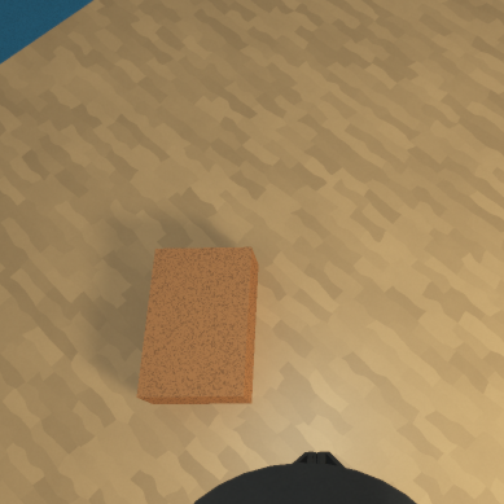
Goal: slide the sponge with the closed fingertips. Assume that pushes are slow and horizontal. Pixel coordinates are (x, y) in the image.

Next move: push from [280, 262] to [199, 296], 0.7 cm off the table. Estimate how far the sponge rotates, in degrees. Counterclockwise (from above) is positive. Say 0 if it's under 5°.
28
